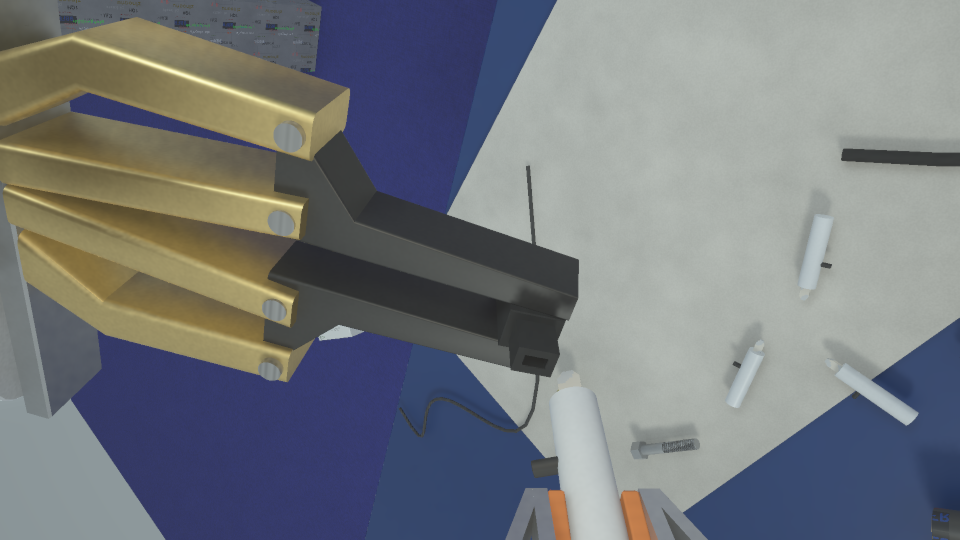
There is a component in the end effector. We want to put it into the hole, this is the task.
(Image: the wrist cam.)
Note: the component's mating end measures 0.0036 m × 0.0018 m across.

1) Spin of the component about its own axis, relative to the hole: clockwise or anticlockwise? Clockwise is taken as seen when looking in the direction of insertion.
Anticlockwise
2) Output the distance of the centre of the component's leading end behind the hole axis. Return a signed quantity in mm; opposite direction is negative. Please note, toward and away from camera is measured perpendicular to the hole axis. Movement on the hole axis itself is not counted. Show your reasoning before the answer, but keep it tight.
Tip at (567, 372), hole at (535, 362)
Gap along the axis ≈ 1.6 mm
Pushed straight in, it lands at (566, 366)
Its miss has a component of 7.7 px away from the viewer
Scale that way ≈ 4.54 px/mm
Offset = 7.7 / 4.54 = 1.7 mm
Final answer: 1.7
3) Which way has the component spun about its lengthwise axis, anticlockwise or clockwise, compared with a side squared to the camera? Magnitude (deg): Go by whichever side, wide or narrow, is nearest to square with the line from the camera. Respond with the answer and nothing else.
2° anticlockwise
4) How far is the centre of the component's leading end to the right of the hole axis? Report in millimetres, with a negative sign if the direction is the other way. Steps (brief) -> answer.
Tip at (567, 372), hole at (535, 362)
Gap along the axis ≈ 1.6 mm
Pushed straight in, it lands at (566, 366)
Its miss has a component of 30.3 px to the right
Scale that way ≈ 6.09 px/mm
Offset = 30.3 / 6.09 = 5.0 mm
Final answer: 5.0
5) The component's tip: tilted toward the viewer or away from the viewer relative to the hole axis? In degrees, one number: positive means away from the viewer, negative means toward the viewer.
0
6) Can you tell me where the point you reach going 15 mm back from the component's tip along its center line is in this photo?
(580, 445)
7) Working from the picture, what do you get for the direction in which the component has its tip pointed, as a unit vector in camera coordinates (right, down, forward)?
[0.00, -0.55, 0.84]
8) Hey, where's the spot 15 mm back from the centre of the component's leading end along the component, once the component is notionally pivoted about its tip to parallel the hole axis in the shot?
(580, 445)
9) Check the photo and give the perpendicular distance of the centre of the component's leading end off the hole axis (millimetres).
5.3
